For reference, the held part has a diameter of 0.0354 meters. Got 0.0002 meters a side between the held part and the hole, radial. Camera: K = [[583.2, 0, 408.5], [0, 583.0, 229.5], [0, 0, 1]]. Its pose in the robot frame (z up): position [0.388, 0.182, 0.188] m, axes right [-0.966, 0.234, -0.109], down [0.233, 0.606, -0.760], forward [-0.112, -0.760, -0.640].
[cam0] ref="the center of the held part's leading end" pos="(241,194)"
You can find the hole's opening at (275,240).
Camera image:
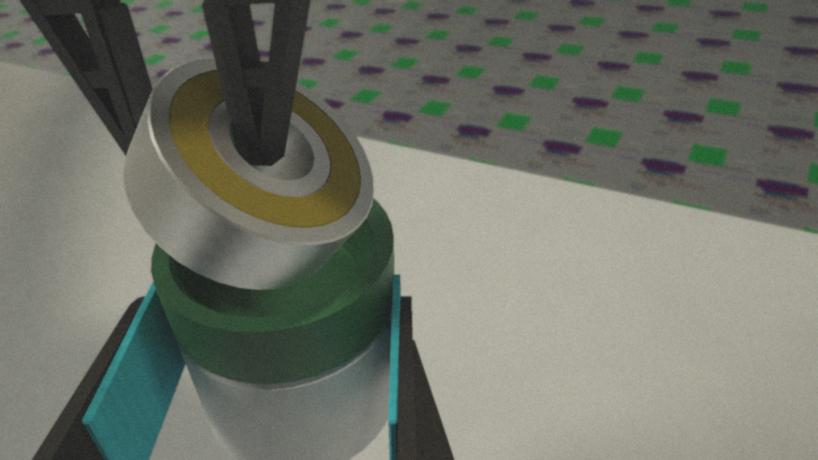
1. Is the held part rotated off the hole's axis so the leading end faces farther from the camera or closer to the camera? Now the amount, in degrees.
farther, 19°

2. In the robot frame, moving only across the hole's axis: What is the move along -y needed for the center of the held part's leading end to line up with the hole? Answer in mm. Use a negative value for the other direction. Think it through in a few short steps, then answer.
Move right ≈ 4.0 mm, along [-0.99, -0.08, -0.11]
Move farther from the camera ≈ 3.5 mm, along [0.08, -1.00, 0.04]
y: 4.0 × -0.08 + 3.5 × -1.0 = -3.8 mm
Answer: 3.8

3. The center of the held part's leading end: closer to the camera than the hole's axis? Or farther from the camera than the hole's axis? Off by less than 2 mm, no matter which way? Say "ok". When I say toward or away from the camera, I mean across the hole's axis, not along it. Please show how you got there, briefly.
Leading end at (241,194), hole at (275,240)
Gap along the axis ≈ 13.9 mm
Pushed straight in, it lands at (255,257)
Its miss has a component of 12.7 px closer to the camera
Scale that way ≈ 3.6 px/mm
Offset = 12.7 / 3.6 = 3.5 mm
Answer: closer

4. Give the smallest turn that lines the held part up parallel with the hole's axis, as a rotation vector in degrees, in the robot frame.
[15, 31, 1]

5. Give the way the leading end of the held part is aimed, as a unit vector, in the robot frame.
[0.60, -0.26, -0.76]

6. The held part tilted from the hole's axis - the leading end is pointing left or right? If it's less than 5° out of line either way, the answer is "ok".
left

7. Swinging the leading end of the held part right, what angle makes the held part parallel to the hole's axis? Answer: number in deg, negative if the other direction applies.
29

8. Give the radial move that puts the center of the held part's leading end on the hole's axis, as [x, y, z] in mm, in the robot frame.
[-3.7, -3.8, -0.3]

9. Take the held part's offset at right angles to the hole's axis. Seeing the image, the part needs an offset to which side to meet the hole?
The right

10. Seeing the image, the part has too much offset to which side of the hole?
The left
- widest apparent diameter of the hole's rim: 202 px
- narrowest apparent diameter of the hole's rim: 127 px
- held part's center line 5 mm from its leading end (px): (253,175)
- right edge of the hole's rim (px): (369,221)
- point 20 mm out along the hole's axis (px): (257,146)
